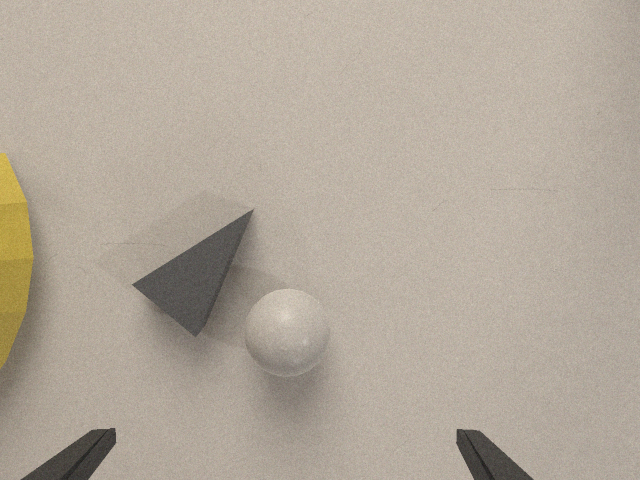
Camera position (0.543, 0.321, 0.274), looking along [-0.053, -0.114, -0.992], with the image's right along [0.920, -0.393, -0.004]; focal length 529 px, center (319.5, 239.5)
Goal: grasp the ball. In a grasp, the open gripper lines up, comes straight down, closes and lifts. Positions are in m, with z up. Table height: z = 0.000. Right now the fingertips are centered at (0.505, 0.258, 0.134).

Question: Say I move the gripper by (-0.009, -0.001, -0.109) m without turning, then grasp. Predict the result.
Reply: It's held firmly, and lifts cleanly.

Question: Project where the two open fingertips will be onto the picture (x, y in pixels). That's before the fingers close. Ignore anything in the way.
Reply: (186, 332) and (382, 333)
